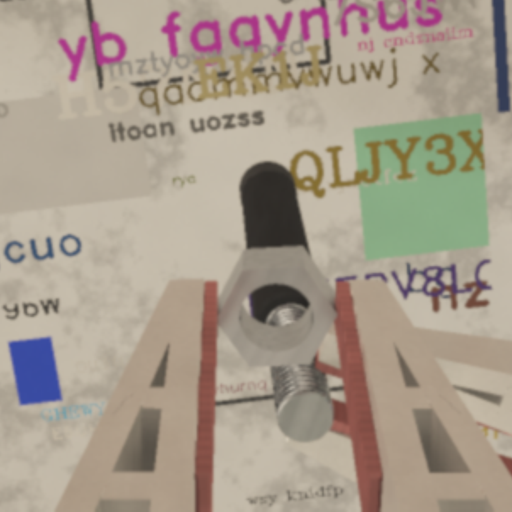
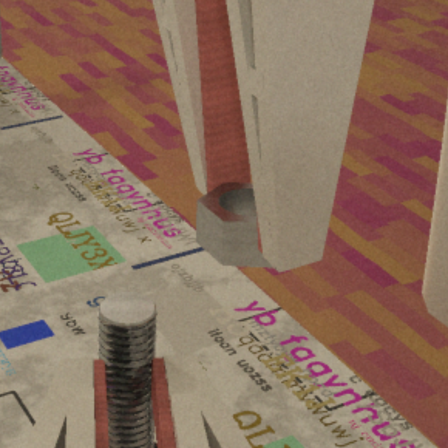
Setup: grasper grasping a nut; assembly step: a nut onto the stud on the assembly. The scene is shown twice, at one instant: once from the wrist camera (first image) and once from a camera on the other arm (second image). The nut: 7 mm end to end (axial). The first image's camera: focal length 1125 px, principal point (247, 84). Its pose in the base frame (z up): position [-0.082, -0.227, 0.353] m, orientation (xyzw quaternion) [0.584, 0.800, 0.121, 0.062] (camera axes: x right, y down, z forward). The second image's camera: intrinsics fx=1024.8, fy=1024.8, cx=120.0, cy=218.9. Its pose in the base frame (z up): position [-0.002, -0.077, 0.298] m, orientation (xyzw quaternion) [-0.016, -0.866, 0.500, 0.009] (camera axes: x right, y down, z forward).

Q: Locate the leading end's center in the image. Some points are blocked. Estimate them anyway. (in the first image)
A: (276, 293)

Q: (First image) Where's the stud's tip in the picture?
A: (305, 418)

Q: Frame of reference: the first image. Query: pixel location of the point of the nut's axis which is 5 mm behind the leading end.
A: (276, 311)

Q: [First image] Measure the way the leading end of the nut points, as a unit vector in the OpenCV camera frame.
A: [0.03, -0.25, 0.97]

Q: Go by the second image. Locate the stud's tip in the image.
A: (127, 307)

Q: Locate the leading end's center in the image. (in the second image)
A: (248, 246)

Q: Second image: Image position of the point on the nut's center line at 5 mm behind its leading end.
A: (250, 213)

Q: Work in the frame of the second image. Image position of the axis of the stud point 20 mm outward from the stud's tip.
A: (127, 172)

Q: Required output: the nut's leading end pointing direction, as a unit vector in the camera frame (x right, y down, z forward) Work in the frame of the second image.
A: [0.01, 0.90, 0.44]

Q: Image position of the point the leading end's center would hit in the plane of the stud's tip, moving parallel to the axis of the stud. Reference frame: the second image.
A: (247, 263)

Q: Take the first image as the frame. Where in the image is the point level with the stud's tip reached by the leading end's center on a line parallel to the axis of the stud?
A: (275, 283)

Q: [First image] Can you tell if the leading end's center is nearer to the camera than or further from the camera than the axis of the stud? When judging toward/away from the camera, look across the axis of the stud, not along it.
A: nearer

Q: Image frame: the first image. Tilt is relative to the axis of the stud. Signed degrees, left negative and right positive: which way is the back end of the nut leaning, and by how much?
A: -4°

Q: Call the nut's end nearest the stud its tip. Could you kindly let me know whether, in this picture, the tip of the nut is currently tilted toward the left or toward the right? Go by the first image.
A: The tip is tilted toward the right.

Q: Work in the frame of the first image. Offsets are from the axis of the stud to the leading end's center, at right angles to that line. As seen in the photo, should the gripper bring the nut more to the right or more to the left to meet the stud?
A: It should bring it more to the right.

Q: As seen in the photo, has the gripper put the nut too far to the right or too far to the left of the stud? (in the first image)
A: It has put it too far to the left.

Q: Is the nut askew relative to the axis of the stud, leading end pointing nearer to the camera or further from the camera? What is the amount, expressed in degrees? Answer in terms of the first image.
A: further, 2°
